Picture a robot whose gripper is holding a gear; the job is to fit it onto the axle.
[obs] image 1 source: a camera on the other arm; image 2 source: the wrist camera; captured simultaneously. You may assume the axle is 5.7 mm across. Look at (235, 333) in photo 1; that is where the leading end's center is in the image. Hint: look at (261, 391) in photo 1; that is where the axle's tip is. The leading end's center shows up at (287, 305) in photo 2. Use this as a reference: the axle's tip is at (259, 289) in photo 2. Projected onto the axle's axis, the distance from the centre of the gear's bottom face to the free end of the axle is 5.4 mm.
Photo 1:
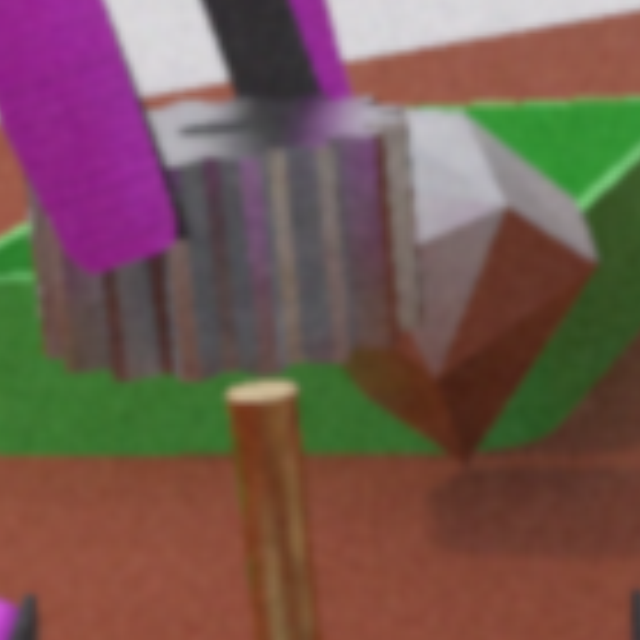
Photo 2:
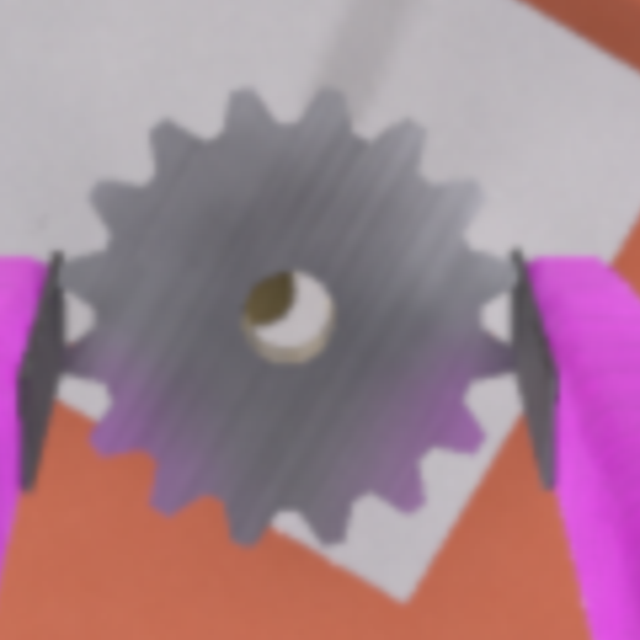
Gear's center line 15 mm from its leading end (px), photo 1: (216, 149)
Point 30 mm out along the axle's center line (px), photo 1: (221, 23)
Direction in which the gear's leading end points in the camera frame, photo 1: [0.08, 0.94, 0.32]
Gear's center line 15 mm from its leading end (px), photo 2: (287, 316)
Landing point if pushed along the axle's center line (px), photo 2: (287, 300)
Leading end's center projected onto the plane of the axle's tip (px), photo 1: (242, 397)
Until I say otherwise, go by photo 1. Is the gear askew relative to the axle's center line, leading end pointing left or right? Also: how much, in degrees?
Left, 1 degree
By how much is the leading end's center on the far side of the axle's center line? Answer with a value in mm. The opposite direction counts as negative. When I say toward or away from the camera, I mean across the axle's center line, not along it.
-1.6
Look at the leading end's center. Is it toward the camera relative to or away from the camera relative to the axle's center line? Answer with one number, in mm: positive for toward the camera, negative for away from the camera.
1.6
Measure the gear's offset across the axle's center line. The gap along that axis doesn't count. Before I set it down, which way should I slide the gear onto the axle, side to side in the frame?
Right
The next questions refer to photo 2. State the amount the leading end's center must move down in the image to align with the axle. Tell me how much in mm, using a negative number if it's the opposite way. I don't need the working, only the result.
-0.8
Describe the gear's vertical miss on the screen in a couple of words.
Too far down
